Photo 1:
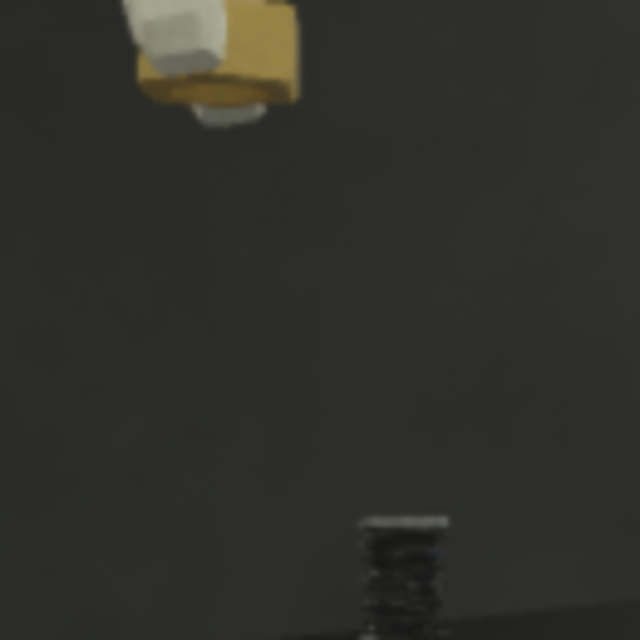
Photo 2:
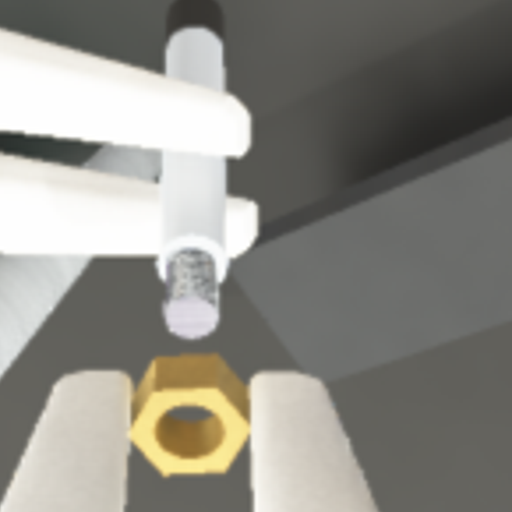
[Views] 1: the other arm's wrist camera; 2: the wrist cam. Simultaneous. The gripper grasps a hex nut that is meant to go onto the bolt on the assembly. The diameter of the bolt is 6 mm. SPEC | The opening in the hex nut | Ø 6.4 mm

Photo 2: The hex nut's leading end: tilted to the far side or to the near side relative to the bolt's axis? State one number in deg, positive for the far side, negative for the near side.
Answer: -1

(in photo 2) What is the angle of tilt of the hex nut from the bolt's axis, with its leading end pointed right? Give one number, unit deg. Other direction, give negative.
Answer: 1

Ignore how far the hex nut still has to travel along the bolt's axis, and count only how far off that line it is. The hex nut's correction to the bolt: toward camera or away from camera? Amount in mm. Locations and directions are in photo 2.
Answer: Away from camera, 11.4 mm.

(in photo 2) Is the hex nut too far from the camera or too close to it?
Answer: Too close to the camera, by 11.4 mm.

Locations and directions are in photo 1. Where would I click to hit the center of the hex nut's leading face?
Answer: [219, 94]

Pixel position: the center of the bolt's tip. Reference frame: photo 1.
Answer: [403, 520]

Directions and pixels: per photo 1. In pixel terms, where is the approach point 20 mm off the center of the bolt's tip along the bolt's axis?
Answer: [399, 204]

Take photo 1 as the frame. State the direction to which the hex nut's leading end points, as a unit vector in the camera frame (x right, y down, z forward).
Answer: [0.00, 1.00, -0.01]

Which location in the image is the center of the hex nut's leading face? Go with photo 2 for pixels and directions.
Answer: [191, 394]

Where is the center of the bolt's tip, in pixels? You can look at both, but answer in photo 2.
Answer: [191, 317]

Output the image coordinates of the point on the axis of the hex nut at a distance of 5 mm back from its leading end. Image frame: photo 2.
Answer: [189, 431]

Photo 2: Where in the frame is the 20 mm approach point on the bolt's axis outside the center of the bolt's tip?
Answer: [190, 439]

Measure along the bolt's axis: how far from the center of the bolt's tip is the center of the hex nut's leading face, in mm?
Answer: 27.4 mm

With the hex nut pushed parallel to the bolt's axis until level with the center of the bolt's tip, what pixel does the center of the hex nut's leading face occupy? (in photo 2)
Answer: [193, 229]

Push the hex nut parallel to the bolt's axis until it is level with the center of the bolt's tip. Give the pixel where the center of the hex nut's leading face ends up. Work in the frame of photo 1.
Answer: [223, 523]

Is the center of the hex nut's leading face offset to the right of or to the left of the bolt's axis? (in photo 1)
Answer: left

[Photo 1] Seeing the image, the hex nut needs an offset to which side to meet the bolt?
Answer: The right

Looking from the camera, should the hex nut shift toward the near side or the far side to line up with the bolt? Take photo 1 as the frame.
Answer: Near side

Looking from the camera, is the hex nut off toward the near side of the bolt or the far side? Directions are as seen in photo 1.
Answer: Far side
